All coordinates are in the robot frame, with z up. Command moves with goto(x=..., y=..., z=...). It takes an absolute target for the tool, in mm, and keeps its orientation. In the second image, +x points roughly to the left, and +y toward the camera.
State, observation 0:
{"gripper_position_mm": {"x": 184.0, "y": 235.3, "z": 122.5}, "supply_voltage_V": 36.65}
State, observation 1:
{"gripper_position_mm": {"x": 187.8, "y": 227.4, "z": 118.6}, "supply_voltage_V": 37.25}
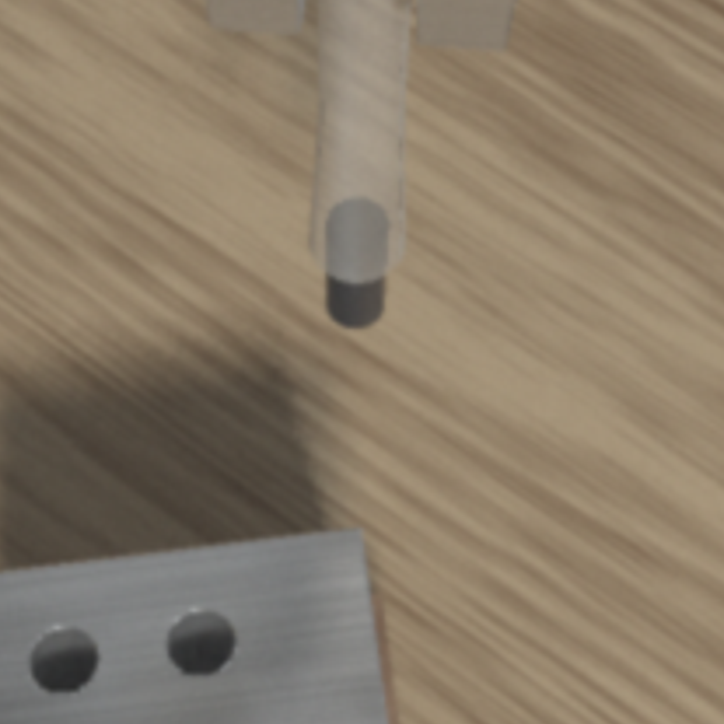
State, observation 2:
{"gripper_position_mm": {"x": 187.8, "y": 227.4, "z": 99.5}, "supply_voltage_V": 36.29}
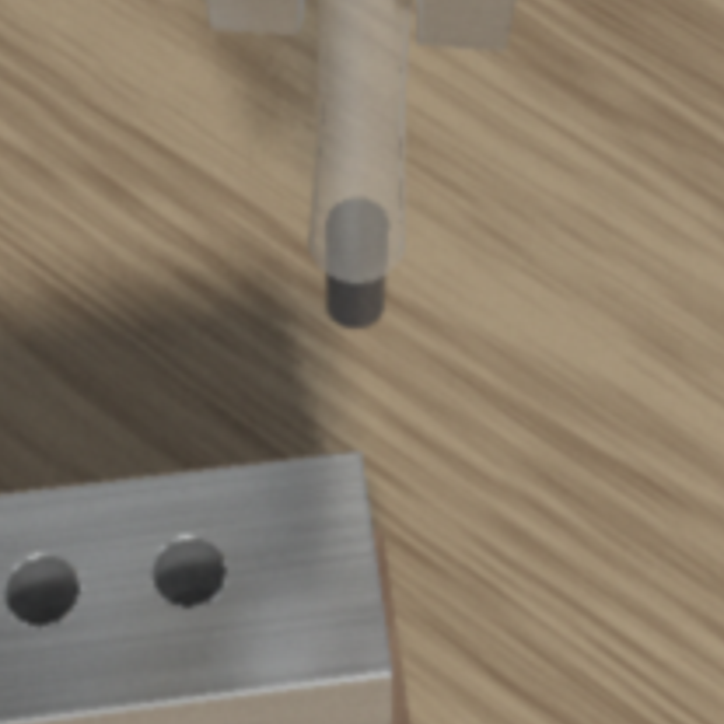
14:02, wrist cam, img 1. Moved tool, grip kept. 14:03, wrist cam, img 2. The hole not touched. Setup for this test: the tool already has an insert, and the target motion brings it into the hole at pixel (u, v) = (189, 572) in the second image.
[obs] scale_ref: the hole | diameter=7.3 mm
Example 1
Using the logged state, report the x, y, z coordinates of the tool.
{"x": 187.8, "y": 227.4, "z": 99.5}
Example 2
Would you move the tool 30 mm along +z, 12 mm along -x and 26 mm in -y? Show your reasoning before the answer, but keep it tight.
Now at {"x": 187.8, "y": 227.4, "z": 99.5}
Move by {"x": -12.0, "y": -26.0, "z": 30.0}
x: 187.8 - 12.0 = 175.8
y: 227.4 - 26.0 = 201.4
z: 99.5 + 30.0 = 129.5
Answer: goto(x=175.8, y=201.4, z=129.5)
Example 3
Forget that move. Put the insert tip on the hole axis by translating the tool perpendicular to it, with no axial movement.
goto(x=207.7, y=255.1, z=99.5)
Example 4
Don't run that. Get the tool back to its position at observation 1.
goto(x=187.8, y=227.4, z=118.6)
